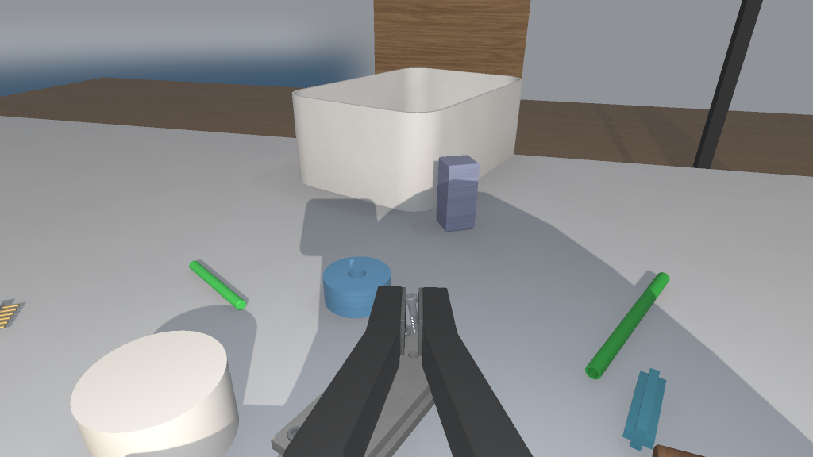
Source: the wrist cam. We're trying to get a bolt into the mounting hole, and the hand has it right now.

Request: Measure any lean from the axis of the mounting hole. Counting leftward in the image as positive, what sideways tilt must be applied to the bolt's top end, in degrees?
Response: -9°
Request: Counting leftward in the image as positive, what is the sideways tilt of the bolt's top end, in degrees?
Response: 9°
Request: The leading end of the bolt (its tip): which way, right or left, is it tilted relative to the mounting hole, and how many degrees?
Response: Right, 9°
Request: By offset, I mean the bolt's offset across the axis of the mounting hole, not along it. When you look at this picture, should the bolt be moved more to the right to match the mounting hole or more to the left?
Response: left
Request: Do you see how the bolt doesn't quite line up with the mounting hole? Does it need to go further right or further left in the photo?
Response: It needs to go further left.
